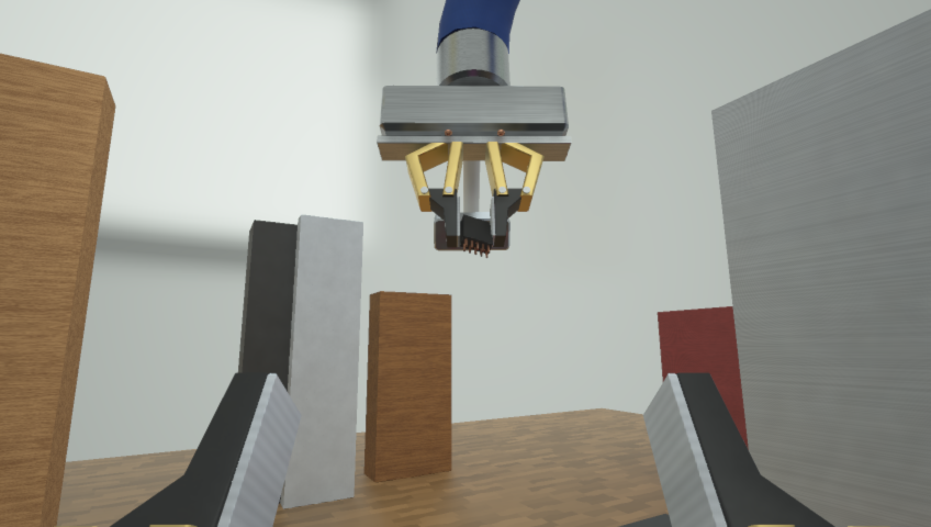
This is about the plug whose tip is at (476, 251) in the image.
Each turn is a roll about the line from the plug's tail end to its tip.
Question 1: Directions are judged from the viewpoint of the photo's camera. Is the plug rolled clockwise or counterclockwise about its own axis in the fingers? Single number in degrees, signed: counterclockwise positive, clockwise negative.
-19
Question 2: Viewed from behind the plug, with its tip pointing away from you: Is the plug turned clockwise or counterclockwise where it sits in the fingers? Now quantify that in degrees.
Counterclockwise, 19°
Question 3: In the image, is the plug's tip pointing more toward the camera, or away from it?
Toward
